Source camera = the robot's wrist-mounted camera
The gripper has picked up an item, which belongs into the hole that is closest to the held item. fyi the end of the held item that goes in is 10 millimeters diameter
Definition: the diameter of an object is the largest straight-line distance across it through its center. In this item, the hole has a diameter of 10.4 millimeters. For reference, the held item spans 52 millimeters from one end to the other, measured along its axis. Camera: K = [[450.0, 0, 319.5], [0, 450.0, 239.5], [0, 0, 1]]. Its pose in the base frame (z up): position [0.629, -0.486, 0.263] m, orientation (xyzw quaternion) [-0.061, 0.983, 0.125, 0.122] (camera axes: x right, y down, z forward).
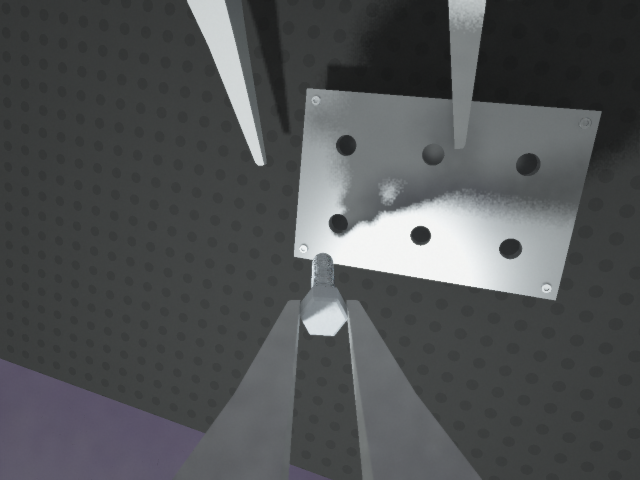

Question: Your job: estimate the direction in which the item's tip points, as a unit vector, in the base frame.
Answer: [0.26, -0.09, -0.96]
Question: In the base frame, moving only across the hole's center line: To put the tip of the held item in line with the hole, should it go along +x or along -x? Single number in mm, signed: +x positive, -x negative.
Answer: 0.3
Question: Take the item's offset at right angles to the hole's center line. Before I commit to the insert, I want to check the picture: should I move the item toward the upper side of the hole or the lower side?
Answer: Move it toward the upper side in the picture.
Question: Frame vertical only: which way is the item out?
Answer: Toward the bottom
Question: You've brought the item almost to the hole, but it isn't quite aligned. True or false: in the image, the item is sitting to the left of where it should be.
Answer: True
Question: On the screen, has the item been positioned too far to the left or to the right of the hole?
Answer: It has been positioned too far to the left.
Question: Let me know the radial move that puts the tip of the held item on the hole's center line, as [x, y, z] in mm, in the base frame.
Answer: [0.3, -12.8, 0.0]
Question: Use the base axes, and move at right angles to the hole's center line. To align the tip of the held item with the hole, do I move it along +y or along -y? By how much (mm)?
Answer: -y, 12.8 mm
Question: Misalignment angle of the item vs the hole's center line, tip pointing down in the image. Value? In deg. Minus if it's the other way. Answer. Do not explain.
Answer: -6.3
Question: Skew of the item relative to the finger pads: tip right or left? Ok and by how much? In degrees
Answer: 0.0°
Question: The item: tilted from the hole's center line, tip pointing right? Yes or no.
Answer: no
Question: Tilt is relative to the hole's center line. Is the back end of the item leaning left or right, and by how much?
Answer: Right, 14.7°
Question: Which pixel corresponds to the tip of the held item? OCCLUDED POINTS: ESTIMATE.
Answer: (322, 261)
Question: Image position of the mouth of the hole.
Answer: (338, 223)
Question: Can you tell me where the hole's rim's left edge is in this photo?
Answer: (328, 223)
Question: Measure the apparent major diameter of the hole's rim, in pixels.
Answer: 20 px
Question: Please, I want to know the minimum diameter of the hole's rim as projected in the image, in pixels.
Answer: 19 px
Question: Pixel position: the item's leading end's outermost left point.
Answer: (312, 262)
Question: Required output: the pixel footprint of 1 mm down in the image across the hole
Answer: 1.9
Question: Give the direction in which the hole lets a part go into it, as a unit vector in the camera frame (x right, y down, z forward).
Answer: [0.26, -0.23, 0.94]
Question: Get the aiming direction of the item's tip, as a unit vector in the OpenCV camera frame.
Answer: [0.00, -0.34, 0.94]
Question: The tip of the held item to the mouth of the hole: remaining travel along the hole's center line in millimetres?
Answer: 28.3 mm
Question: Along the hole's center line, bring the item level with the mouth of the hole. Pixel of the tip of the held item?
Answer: (336, 247)
